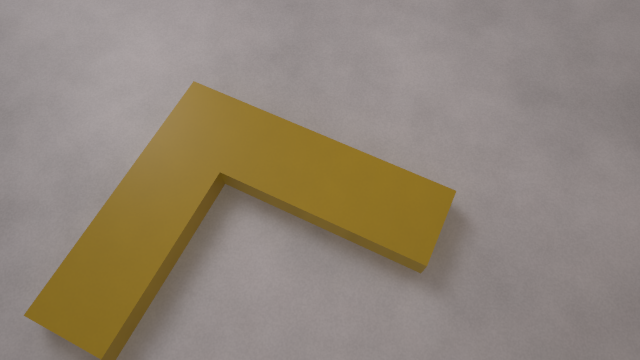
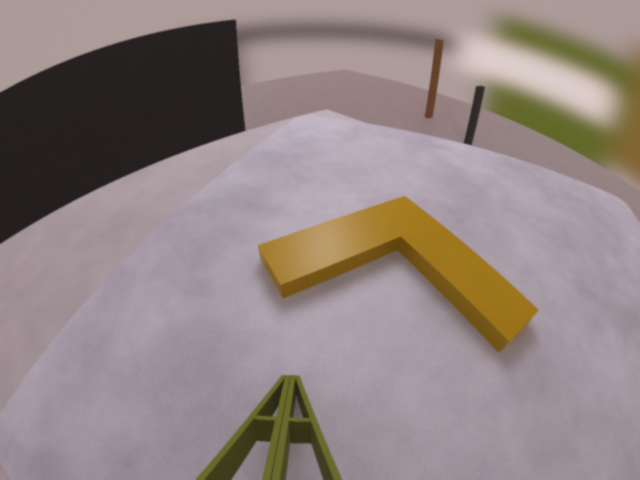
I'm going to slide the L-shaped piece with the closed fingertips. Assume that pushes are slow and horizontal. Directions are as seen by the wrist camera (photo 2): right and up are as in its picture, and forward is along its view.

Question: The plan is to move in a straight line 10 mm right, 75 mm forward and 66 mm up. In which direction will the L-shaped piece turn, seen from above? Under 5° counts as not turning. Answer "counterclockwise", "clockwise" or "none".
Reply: clockwise

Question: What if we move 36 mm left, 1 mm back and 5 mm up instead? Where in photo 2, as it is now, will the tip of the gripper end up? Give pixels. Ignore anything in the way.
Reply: (198, 366)
